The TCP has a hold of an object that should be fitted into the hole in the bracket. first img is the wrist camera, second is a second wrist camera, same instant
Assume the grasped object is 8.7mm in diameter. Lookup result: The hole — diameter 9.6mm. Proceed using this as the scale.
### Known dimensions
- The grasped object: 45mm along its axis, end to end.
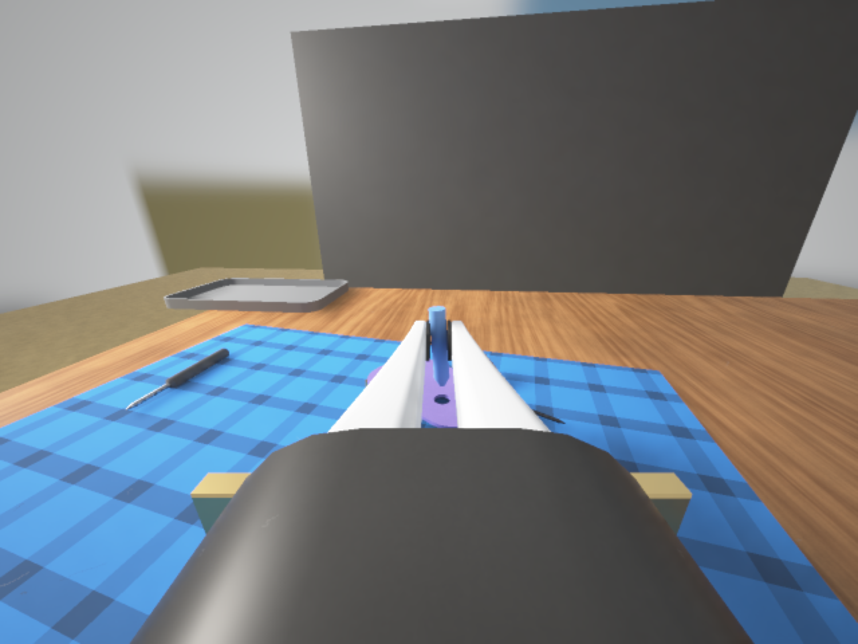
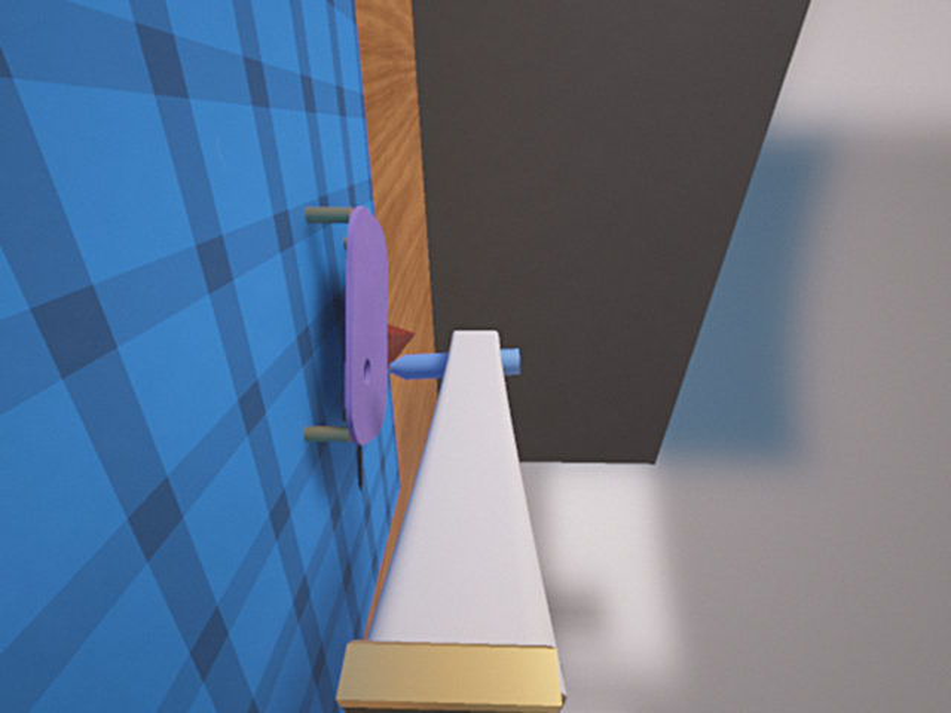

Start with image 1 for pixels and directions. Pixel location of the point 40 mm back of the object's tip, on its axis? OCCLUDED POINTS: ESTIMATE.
(437,317)
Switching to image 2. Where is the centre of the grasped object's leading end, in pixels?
(390,368)
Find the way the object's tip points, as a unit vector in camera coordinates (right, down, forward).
[-1.00, 0.05, 0.04]
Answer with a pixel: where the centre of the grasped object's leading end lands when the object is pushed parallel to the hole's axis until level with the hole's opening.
(368,368)
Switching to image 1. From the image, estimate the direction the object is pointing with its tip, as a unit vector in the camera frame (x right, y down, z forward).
[0.07, 0.94, 0.32]
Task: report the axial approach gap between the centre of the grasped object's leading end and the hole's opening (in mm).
8 mm
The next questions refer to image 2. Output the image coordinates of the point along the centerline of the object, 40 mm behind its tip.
(504,362)
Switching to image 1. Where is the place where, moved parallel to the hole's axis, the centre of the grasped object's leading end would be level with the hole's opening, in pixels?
(442,397)
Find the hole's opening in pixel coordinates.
(442,399)
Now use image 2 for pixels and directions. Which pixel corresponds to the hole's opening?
(367,371)
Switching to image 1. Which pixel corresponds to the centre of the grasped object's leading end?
(442,385)
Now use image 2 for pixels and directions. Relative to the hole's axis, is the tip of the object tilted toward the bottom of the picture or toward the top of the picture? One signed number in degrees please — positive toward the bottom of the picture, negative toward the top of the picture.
4
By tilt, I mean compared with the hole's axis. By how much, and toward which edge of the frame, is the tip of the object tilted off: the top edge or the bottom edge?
4° toward the bottom edge
